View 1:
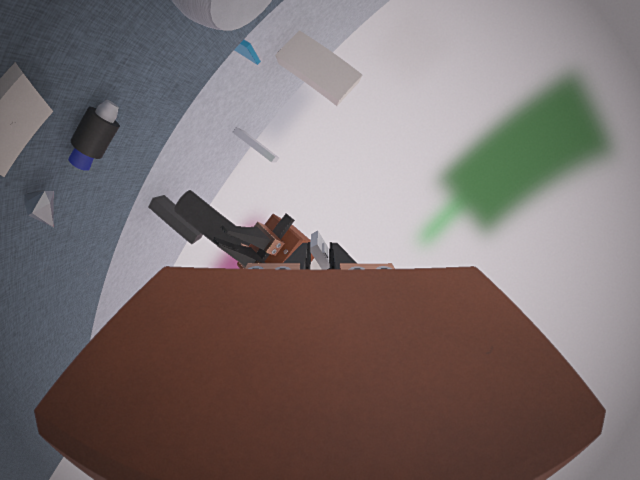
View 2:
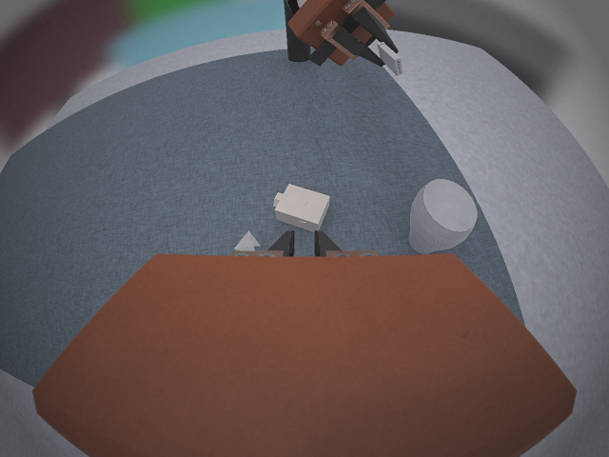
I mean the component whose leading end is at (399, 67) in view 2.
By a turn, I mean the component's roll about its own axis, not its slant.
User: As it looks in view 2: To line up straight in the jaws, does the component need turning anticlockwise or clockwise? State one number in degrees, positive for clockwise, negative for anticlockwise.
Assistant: -30
